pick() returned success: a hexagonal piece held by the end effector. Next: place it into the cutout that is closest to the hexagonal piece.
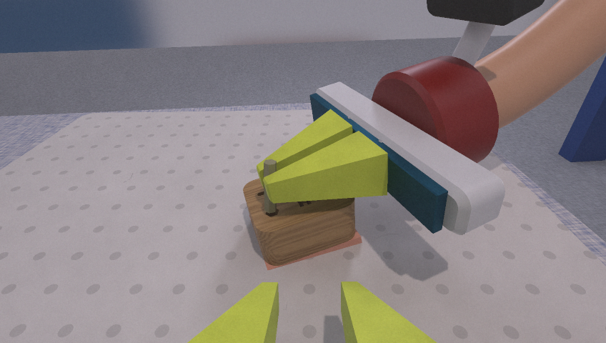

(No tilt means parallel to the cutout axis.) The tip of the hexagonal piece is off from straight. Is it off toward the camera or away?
toward
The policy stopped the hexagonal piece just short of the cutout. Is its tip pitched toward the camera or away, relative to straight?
Its tip is pitched toward the camera.
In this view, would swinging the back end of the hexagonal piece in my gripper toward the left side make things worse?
No
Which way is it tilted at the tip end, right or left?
left
